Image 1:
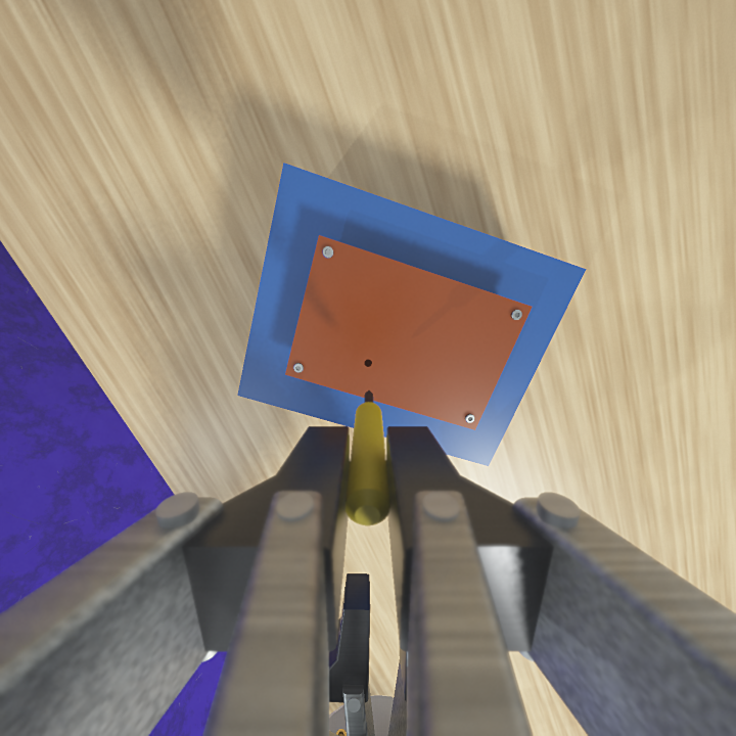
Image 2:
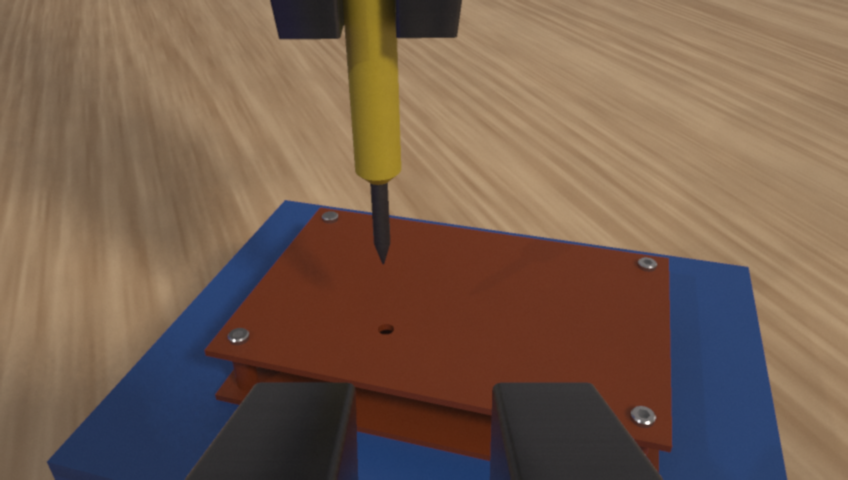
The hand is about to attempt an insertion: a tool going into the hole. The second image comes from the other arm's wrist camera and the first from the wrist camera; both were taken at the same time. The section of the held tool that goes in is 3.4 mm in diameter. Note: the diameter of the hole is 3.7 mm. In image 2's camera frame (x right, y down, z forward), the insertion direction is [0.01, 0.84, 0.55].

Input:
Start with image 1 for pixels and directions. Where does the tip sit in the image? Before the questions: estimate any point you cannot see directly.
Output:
[369, 390]
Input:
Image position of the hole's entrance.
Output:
[368, 363]
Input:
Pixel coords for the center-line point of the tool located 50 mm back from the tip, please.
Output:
[368, 467]
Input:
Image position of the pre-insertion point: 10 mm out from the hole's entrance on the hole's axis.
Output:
[368, 368]
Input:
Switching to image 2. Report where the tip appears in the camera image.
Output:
[383, 263]
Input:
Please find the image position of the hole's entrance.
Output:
[386, 329]
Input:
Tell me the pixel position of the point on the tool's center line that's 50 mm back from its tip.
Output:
[370, 14]
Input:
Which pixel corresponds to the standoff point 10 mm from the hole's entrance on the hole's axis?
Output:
[384, 294]
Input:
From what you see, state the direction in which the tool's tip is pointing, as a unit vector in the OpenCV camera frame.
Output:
[0.01, 0.83, 0.55]
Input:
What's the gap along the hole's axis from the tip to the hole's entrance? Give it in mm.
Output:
22.2 mm
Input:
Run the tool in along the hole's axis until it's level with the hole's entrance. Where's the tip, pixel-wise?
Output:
[387, 345]
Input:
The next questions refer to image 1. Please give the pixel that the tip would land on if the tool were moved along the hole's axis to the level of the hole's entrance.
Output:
[369, 374]
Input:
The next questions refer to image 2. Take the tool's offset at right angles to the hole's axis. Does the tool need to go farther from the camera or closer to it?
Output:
Farther from the camera, by 5.6 mm.
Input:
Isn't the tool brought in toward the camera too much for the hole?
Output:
Yes
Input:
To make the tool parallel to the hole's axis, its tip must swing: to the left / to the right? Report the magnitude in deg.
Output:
0°
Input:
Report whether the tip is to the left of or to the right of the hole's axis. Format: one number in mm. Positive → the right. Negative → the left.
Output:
0.1
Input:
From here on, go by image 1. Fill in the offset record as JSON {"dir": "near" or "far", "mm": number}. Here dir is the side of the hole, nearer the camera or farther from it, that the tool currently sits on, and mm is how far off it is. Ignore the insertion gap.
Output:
{"dir": "far", "mm": 5.6}
